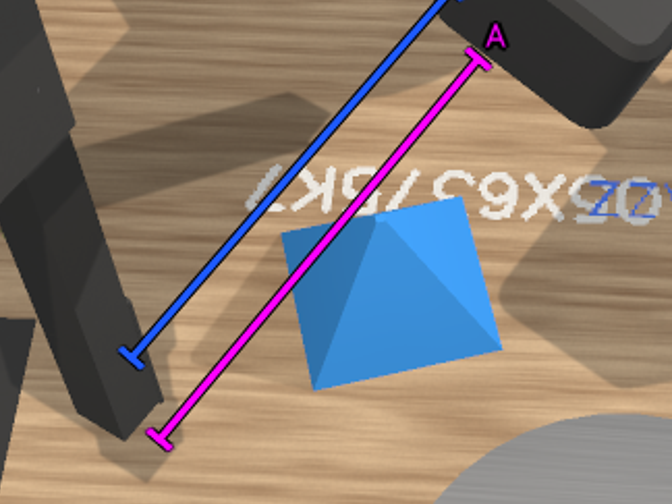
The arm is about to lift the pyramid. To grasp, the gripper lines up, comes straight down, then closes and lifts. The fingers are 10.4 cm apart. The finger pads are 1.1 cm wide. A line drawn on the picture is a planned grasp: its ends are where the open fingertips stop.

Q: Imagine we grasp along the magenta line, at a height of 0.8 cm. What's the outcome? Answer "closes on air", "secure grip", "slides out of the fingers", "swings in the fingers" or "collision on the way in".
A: slides out of the fingers
